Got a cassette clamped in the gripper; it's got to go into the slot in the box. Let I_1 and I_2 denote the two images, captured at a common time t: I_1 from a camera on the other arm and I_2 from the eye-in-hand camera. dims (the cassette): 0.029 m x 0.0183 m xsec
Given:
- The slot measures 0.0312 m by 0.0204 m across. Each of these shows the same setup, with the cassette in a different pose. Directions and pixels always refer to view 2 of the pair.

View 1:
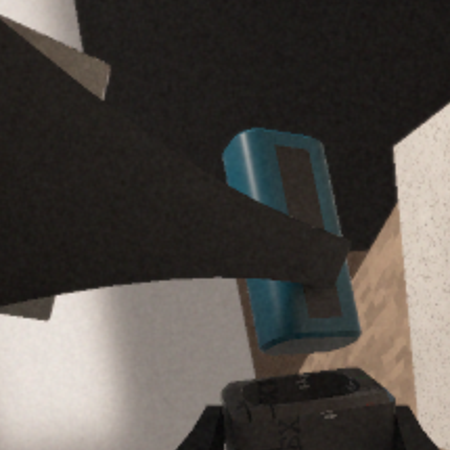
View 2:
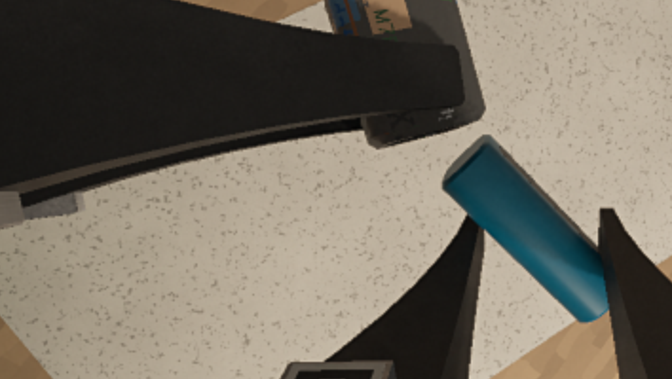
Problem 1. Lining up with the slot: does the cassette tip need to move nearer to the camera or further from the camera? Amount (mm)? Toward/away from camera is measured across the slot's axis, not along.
nearer, 8 mm
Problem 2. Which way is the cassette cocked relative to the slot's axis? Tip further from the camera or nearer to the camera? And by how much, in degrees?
nearer, 4°
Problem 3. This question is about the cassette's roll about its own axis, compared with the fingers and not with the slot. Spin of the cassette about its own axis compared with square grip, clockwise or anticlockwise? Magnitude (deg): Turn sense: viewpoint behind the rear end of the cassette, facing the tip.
clockwise, 6°
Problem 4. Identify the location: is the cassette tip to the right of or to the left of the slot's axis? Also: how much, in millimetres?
right, 8 mm
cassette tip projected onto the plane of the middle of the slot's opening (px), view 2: [455, 128]

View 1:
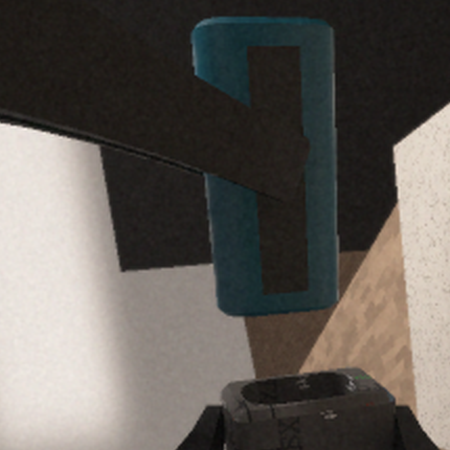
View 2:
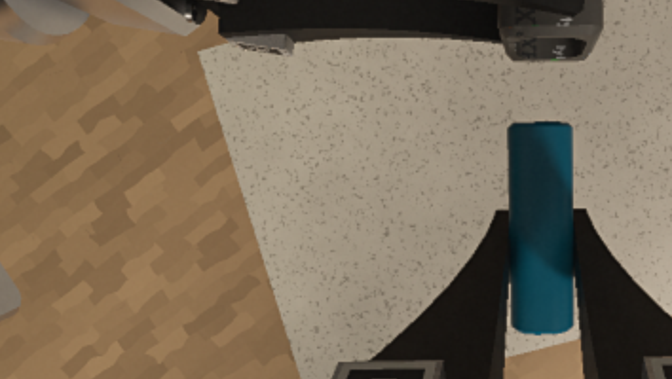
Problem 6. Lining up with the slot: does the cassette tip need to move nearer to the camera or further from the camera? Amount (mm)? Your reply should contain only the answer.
further, 6 mm
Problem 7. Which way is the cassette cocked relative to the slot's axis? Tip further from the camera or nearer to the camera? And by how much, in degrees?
0°
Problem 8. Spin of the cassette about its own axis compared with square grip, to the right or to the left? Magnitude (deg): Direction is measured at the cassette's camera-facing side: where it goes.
0°
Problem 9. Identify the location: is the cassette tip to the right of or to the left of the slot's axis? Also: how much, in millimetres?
left, 3 mm
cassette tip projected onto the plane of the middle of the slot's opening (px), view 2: [538, 45]
